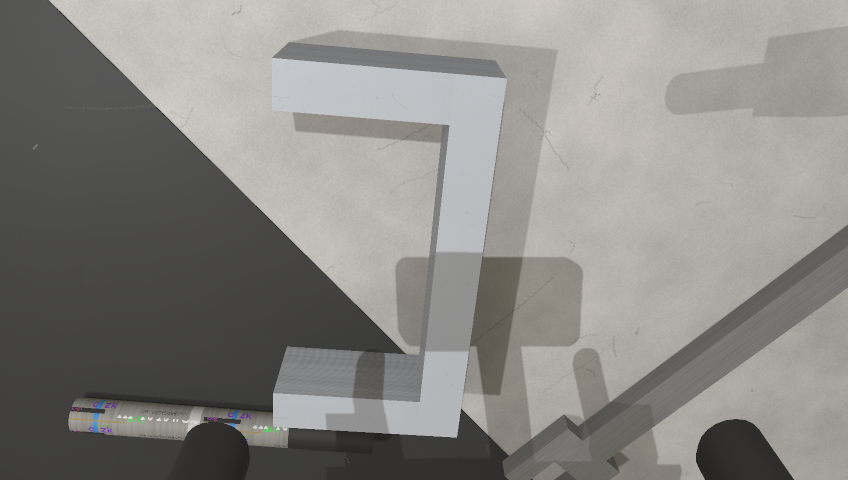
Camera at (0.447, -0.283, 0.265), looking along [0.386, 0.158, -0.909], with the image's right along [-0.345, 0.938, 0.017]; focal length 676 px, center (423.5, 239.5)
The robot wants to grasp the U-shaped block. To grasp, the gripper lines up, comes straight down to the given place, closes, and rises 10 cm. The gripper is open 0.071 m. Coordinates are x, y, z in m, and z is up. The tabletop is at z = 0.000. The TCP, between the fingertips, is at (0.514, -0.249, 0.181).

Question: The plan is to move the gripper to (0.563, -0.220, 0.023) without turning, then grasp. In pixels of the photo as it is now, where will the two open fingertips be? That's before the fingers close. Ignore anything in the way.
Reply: (374, 284) and (548, 284)

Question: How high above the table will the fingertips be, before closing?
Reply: 0.023 m

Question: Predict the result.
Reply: It's held firmly, and lifts cleanly.

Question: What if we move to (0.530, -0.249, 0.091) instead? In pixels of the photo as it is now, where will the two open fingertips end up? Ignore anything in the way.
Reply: (301, 272) and (546, 272)

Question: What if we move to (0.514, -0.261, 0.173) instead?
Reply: (188, 394) and (612, 392)

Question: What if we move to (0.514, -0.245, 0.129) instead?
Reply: (317, 294) and (624, 293)

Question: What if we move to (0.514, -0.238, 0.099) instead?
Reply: (353, 246) and (613, 246)

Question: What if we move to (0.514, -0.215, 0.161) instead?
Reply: (443, 420) and (807, 418)

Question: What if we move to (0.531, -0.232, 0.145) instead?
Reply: (338, 413) and (657, 411)

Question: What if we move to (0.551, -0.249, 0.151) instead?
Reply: (238, 476) and (559, 474)
